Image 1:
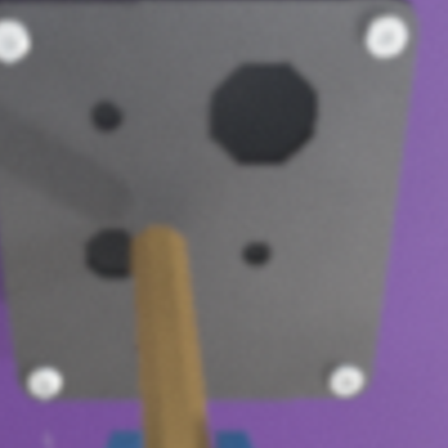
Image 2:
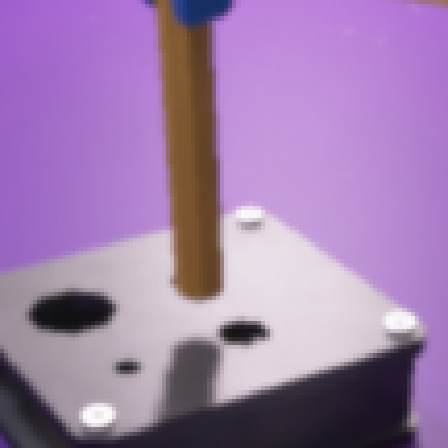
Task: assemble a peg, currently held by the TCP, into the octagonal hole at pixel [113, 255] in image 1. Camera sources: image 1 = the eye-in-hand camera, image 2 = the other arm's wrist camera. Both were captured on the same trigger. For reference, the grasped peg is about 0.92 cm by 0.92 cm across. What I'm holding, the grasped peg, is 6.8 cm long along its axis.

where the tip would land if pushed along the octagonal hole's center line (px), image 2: (201, 321)
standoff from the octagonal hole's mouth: 7 mm
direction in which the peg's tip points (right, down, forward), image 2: [0.04, 0.80, 0.59]
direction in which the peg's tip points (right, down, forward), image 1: [-0.06, -0.67, 0.74]
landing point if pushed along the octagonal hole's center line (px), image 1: (158, 229)
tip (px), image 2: (200, 292)

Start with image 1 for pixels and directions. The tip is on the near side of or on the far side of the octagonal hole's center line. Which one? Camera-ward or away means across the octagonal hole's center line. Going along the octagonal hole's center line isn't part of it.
near side

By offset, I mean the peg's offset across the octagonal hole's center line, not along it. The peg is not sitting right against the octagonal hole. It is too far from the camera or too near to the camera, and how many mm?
Too near to the camera, by 6 mm.

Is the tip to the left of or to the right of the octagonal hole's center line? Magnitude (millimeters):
right, 8 mm

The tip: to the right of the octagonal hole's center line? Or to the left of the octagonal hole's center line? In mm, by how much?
right, 8 mm
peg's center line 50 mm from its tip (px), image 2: (185, 39)
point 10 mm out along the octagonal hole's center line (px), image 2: (243, 288)
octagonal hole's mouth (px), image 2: (243, 332)
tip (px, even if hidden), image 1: (158, 248)

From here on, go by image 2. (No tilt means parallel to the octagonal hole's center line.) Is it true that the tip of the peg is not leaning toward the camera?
No

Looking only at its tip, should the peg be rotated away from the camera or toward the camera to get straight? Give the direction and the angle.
Away from the camera, 3°
